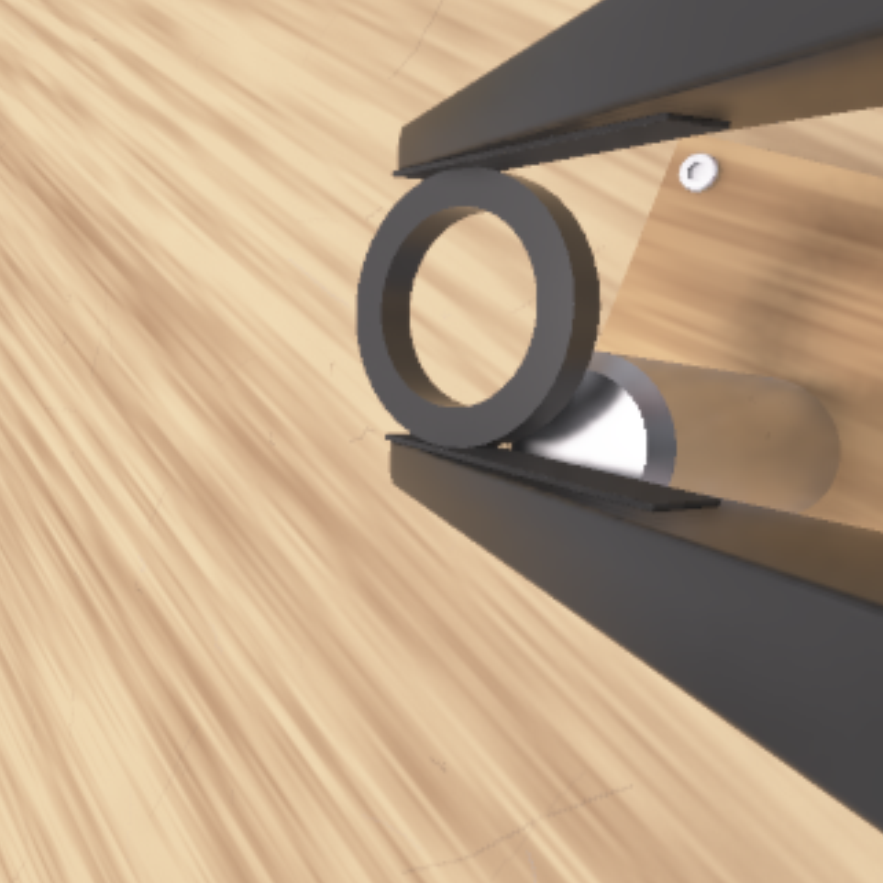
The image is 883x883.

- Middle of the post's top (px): [575, 442]
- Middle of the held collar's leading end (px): [481, 309]
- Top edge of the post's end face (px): [582, 368]
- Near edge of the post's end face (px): [646, 454]
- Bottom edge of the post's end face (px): [568, 517]
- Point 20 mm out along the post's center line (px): [455, 440]
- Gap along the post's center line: 4 mm
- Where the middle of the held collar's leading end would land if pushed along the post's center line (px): [500, 312]

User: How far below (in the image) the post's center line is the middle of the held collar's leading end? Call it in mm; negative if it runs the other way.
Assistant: -13

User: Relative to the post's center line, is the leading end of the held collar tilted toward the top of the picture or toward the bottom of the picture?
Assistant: Up

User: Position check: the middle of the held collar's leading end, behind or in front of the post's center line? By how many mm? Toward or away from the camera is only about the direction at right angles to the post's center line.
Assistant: 10 mm behind

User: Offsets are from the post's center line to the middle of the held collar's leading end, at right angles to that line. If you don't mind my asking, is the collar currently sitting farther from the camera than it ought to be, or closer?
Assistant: farther

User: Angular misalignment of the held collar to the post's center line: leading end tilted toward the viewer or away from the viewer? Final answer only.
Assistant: Toward

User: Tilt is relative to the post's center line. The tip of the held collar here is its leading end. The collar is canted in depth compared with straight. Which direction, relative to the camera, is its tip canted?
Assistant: Toward the camera
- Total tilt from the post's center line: 5°
